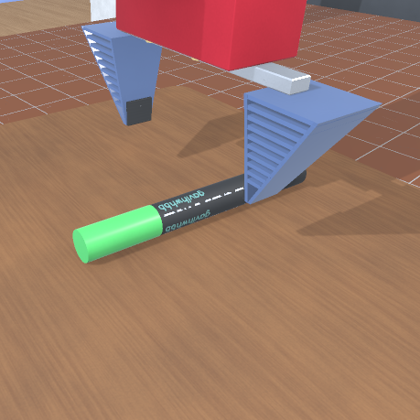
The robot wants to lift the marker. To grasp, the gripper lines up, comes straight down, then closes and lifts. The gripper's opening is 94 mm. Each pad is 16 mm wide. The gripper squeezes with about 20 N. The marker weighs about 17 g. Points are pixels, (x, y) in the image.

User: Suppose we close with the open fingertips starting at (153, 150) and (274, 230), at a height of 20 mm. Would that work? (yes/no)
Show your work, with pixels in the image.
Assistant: Way in: clear.
Between the pads: nothing. They close 4 mm short of it.
Answer: no
